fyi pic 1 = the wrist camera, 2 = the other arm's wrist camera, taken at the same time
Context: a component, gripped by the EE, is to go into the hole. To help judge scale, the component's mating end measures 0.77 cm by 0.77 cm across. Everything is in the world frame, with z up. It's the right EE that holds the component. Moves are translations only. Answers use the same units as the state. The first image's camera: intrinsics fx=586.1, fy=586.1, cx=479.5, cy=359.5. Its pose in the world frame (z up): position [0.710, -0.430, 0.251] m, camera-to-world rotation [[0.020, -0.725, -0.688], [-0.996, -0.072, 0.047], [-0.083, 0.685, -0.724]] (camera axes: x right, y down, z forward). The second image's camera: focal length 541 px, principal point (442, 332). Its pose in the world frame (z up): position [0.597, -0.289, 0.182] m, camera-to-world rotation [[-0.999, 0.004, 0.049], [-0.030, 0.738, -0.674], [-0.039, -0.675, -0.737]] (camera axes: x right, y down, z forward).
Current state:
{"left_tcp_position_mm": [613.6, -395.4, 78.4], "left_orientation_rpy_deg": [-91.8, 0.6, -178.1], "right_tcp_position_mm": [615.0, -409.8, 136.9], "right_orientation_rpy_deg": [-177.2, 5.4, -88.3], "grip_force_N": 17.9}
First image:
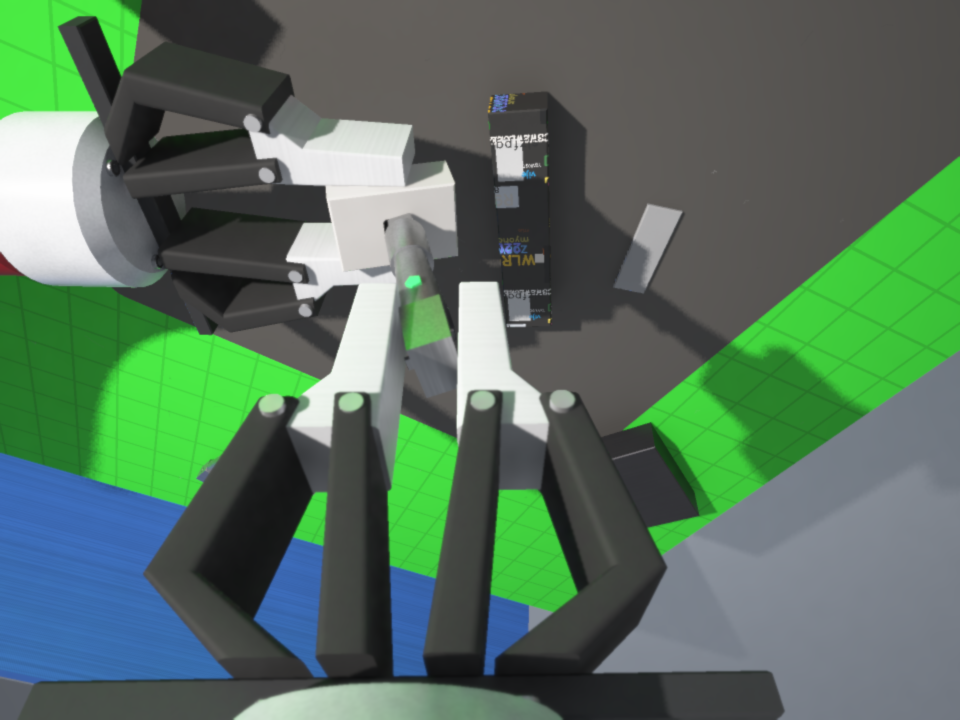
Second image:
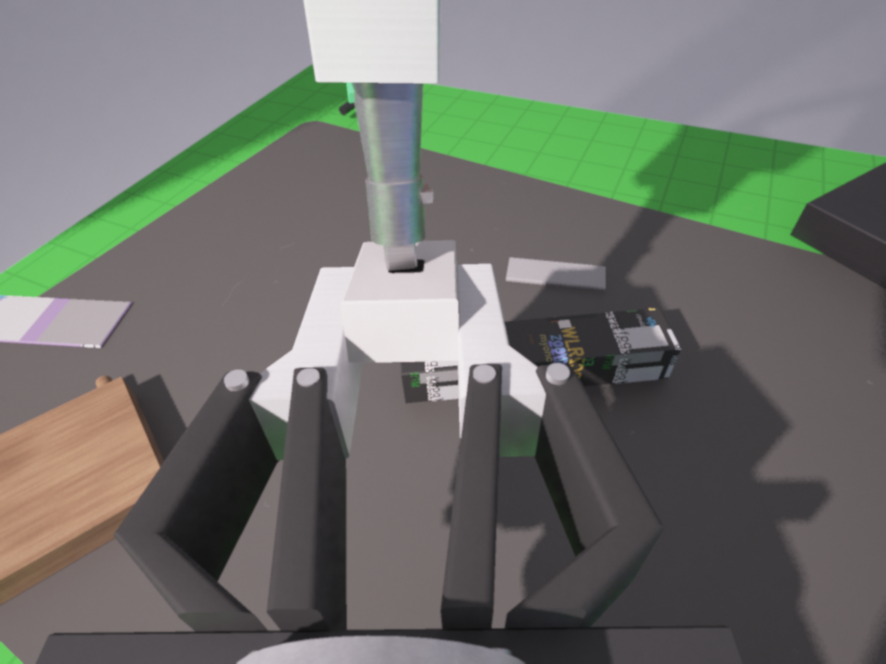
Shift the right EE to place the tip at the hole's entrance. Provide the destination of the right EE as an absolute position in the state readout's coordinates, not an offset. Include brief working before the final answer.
Now at [615.0, -409.8, 136.9]
Move by [-1.7, 1.2, 0.2]
x: 615.0 - 1.7 = 613.3
y: -409.8 + 1.2 = -408.6
z: 136.9 + 0.2 = 137.1
Final answer: [613.3, -408.6, 137.1]
